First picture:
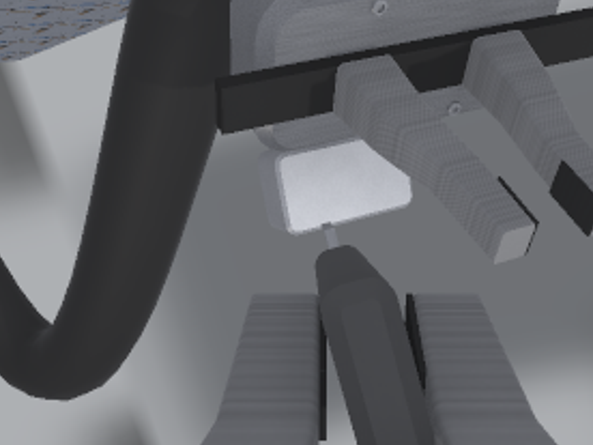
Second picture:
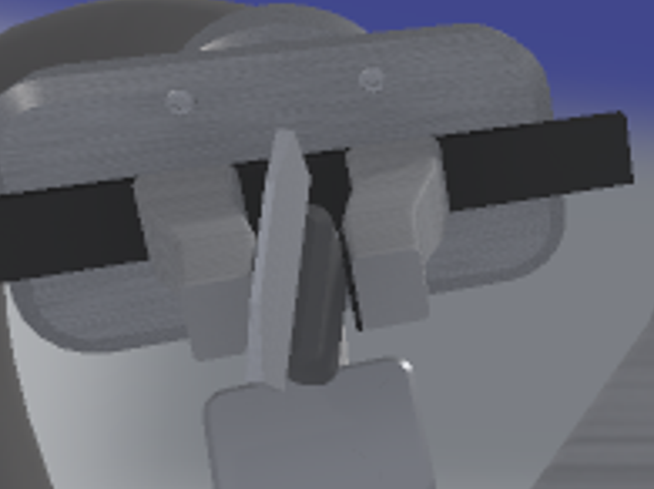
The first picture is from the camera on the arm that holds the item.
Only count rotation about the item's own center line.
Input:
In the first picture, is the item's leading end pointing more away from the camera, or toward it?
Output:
Away
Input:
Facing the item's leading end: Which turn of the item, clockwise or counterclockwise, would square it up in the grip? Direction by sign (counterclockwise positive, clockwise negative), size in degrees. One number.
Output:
+16
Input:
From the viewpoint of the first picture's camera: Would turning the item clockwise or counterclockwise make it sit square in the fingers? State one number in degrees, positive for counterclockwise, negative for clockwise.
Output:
-16
